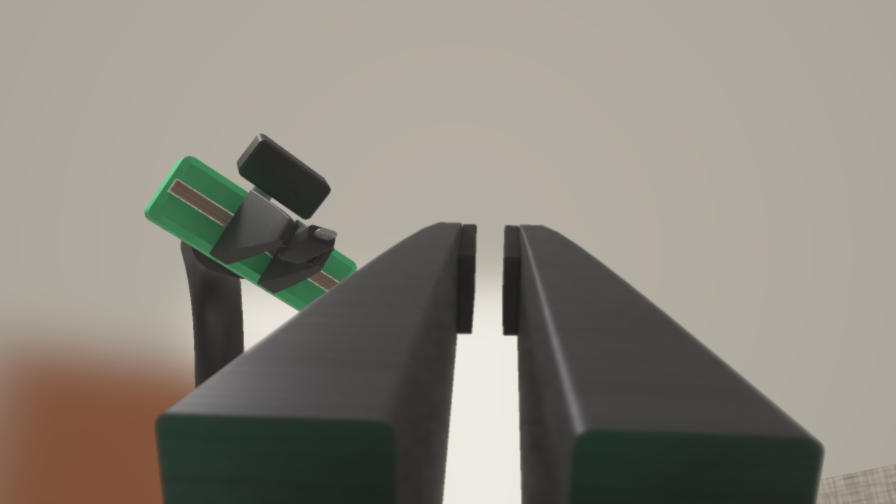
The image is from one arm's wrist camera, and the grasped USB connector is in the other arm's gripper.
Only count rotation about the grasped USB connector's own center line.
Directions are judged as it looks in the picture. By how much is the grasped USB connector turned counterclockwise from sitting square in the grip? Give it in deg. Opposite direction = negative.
17
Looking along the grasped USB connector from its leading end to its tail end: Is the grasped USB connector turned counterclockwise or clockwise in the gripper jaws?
counterclockwise
